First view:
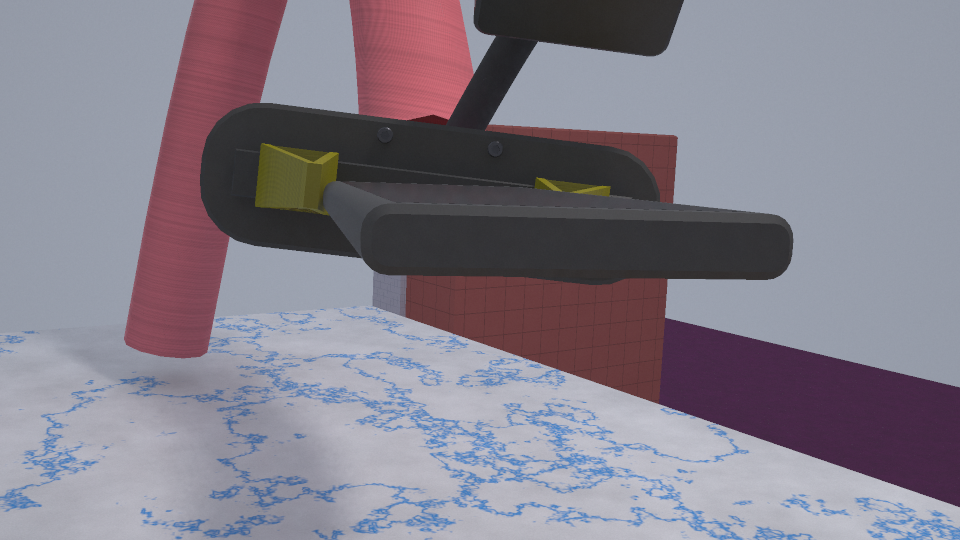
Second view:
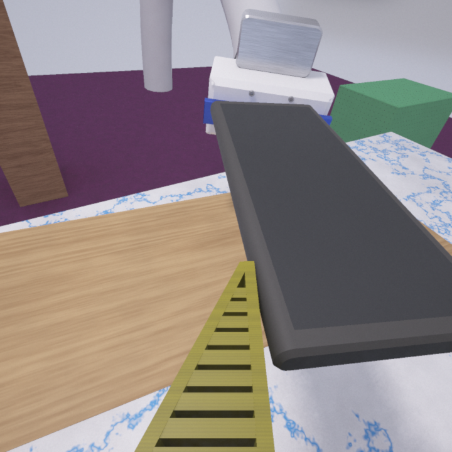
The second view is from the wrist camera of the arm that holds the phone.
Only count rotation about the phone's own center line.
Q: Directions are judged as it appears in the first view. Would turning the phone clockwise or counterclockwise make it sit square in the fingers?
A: Clockwise
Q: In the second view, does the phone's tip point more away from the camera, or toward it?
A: Away
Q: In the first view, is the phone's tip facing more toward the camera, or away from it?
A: Toward
